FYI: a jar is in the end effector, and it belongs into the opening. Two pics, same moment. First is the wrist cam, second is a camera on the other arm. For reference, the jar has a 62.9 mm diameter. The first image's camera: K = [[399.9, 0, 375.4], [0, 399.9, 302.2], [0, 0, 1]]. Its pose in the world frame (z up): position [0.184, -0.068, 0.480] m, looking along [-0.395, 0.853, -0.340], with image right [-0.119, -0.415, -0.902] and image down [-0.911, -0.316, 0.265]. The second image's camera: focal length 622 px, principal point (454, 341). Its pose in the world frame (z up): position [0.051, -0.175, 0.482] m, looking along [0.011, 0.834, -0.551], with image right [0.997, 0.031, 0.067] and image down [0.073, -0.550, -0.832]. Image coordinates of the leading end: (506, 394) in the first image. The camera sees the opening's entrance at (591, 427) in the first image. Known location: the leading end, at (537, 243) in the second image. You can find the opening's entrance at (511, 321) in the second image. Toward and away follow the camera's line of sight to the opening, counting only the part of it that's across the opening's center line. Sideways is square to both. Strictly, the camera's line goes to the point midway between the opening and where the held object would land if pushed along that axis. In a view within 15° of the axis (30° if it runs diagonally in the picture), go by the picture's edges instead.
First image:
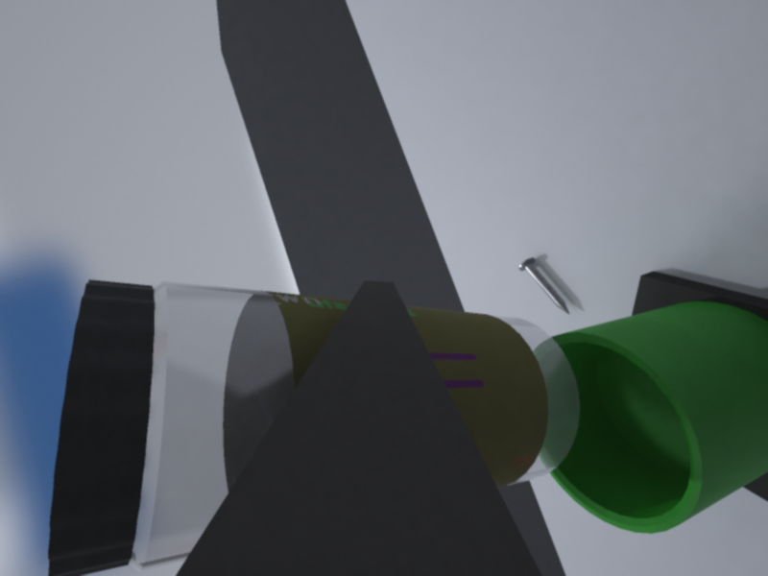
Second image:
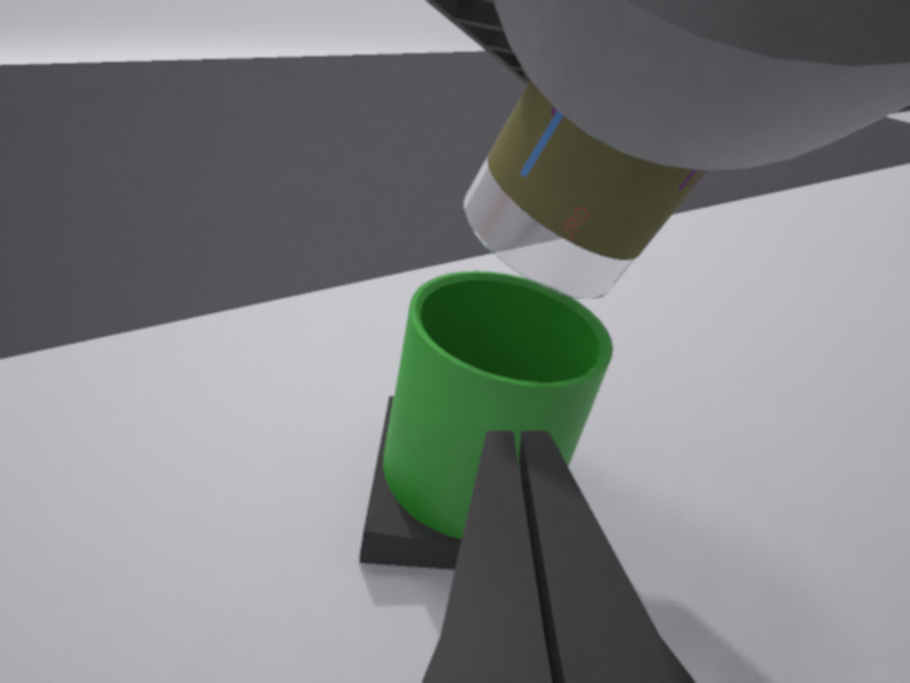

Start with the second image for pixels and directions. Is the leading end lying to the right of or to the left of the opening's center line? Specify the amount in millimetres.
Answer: 1.4 mm right
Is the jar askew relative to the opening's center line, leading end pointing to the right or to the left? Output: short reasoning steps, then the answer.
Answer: Leading end at (537, 243)
30 mm back along its center line: (584, 174)
If it were straight, that would be at (560, 164)
The difference has a component of 25.9 px to the right
At about 2.97 px/mm, that's 25.9 / 2.97 = 8.7 mm
Its back end leans asin(8.7 / 30) = 17° that way, so its leading end points to the left
Answer: Left
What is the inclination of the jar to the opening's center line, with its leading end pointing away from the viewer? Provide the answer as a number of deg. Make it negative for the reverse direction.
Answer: 1
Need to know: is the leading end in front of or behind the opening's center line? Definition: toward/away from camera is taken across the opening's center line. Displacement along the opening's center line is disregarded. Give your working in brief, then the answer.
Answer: The second image: leading end at (537, 243), opening at (511, 321)
The first image: leading end at (506, 394), opening at (591, 427)
Let g be the gap along the axis, d the offset away from the second image's camera, and s the offset to the right in the second image
s ≈ 1.4 mm
In the second image it looks 29.7 mm out along the axis: 0.87 g + 0.5 d = 29.7
In the first image it looks -22.2 mm across the axis (down is positive): -0.88 d - 0.47 s = -22.2
Solving: g = 20.1 mm, d = 24.5 mm
Answer: Behind
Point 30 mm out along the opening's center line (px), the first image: (530, 451)
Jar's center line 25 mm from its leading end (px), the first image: (461, 397)
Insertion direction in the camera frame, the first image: [0.91, -0.16, 0.38]
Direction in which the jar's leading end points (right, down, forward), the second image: [-0.45, 0.69, 0.57]
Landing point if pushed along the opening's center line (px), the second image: (524, 291)
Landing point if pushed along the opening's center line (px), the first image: (544, 383)
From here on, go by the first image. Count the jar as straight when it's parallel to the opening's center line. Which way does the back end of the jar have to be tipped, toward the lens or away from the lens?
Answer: Away from the lens
